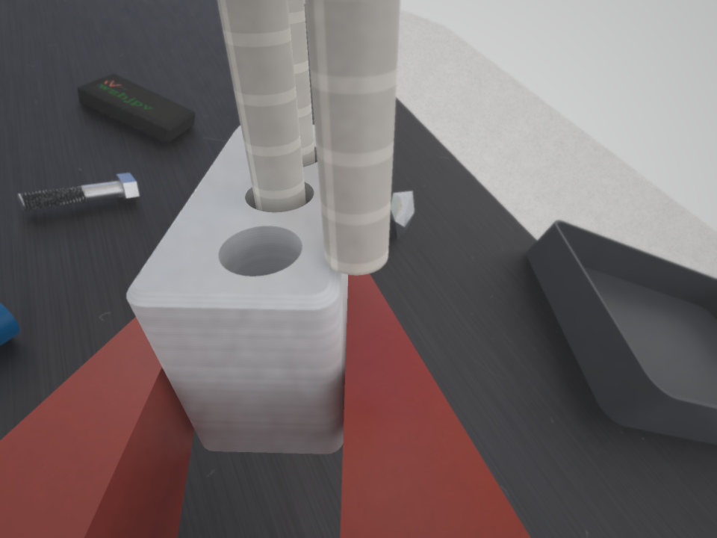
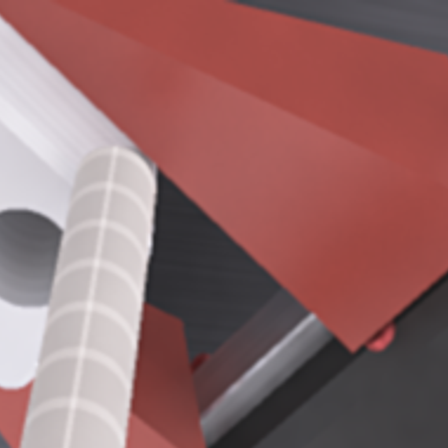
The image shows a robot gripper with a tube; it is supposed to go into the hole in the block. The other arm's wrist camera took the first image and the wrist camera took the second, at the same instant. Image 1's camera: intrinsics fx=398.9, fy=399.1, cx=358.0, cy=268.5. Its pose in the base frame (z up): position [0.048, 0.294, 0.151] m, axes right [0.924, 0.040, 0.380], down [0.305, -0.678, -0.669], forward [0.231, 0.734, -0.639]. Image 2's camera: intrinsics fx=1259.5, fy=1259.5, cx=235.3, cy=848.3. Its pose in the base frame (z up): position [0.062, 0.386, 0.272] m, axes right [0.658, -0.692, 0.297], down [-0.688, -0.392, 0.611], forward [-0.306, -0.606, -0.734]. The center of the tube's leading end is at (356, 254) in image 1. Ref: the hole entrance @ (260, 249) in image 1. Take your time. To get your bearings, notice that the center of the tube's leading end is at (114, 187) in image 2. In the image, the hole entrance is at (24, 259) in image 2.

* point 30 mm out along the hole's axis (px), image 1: (216, 19)
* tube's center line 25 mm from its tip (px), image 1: (353, 69)
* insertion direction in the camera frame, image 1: [-0.01, 0.76, 0.65]
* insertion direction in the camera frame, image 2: [0.00, -0.81, 0.59]
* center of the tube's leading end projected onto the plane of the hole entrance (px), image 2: (115, 184)
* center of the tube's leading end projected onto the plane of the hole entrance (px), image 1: (356, 258)
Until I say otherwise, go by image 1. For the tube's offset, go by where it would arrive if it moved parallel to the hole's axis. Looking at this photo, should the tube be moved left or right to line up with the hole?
It should be moved left.
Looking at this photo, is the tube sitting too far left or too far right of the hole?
It's sitting too far right.
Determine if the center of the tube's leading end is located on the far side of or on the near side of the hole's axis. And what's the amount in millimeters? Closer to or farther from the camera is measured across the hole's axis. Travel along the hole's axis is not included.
near side, 4.4 mm
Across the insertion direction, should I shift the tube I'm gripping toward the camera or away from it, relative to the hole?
I should shift it away from the camera.
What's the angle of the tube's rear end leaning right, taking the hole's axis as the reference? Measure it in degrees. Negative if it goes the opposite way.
-1
